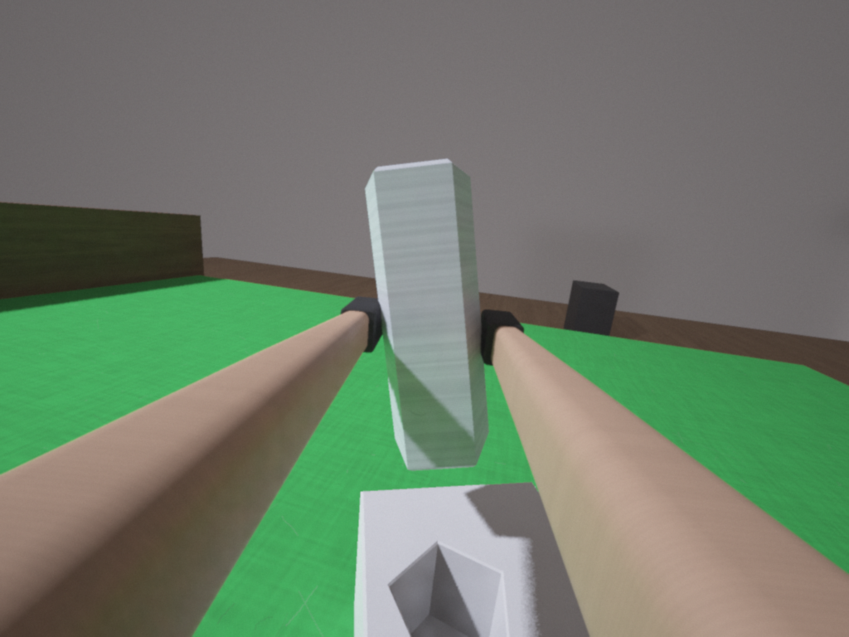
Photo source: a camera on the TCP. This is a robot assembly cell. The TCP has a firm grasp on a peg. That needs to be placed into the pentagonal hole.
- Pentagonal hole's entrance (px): (452,597)
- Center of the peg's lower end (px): (442,446)
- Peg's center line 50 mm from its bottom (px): (426,282)
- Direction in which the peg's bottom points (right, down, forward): [0.10, 0.98, 0.16]
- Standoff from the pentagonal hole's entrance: 2.55 cm
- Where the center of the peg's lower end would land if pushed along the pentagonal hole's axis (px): (433,515)
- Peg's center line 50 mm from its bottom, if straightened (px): (461,284)

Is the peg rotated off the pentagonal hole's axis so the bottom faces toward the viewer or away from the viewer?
Toward

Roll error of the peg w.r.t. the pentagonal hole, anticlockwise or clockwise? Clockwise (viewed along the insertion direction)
Clockwise

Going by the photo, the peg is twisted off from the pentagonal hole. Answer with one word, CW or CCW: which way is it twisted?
CW

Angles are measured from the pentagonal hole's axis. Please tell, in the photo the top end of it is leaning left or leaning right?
left

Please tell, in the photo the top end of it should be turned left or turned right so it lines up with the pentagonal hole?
right

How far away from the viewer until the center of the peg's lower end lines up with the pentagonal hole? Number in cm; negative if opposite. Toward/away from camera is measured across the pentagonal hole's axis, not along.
-2.46

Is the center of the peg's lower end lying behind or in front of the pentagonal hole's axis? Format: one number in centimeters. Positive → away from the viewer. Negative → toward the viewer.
+2.46
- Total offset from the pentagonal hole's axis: 2.59 cm
